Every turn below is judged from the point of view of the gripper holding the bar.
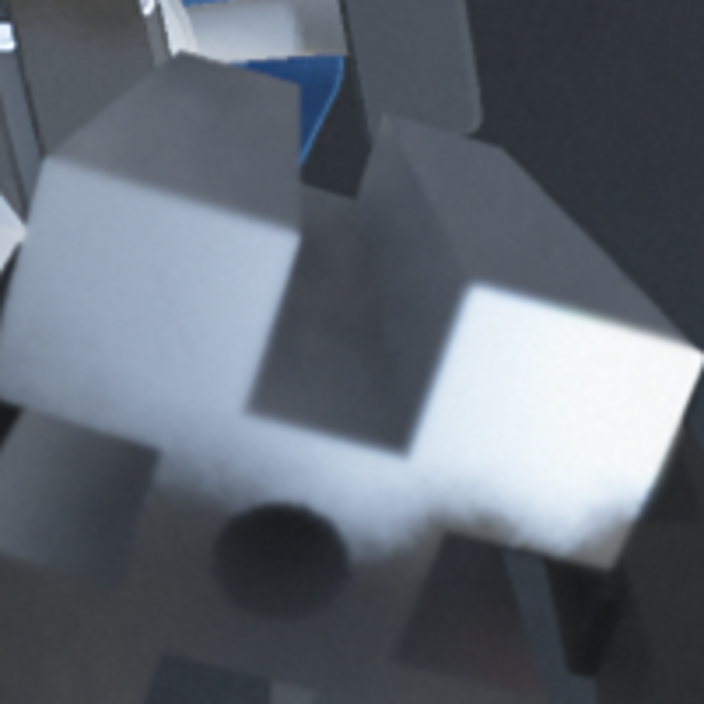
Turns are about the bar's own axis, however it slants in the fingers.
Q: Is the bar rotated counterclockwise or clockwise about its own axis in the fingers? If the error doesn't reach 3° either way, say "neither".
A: Clockwise
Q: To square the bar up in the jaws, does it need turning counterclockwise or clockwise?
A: Counterclockwise
